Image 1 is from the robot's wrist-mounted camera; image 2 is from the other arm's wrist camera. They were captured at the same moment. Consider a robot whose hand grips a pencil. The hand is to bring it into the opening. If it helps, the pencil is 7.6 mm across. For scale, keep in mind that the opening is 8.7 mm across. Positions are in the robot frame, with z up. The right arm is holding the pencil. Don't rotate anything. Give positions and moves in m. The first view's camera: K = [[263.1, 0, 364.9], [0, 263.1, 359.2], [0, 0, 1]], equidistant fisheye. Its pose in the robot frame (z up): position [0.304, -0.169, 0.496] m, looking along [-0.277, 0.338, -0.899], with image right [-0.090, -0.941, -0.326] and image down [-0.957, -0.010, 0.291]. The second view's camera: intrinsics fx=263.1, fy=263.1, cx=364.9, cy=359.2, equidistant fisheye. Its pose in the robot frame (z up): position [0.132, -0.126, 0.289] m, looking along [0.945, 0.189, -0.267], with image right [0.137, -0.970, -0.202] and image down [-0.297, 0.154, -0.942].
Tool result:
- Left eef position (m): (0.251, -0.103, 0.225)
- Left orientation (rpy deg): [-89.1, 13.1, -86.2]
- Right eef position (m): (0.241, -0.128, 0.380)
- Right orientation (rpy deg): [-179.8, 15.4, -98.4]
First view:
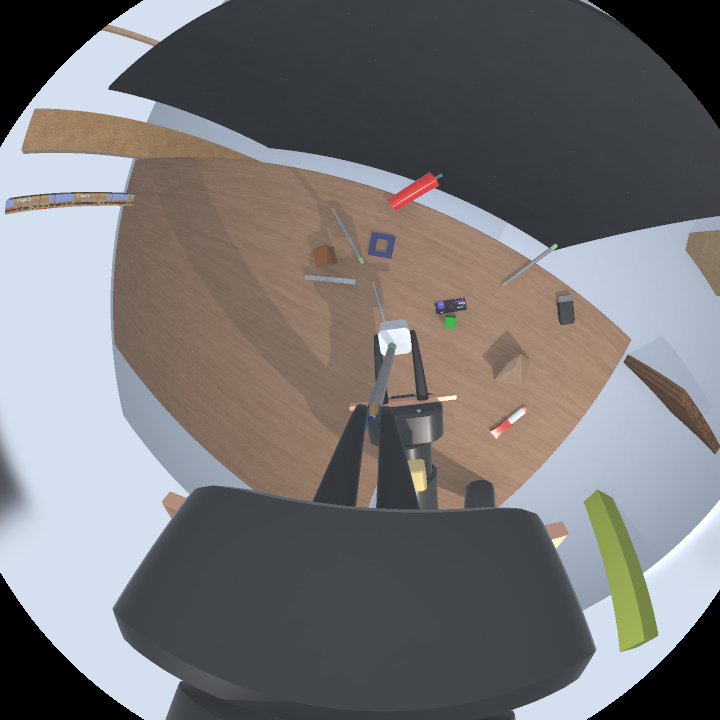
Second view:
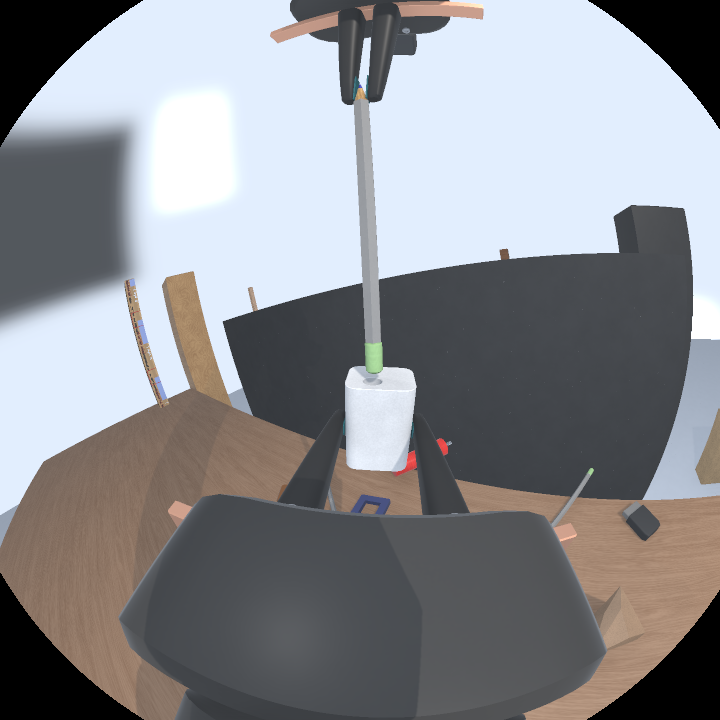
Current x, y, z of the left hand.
(0.251, -0.103, 0.225)
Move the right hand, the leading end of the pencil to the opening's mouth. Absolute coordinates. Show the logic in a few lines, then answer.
Now at (0.241, -0.128, 0.380)
Move by (-0.002, 0.001, -0.004)
x: 0.241 - 0.002 = 0.239
y: -0.128 + 0.001 = -0.127
z: 0.380 - 0.004 = 0.376
Answer: (0.239, -0.127, 0.376)
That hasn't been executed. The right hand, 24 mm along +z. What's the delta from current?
(0.000, 0.000, 0.024)
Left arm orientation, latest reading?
[-89.1, 13.1, -86.2]
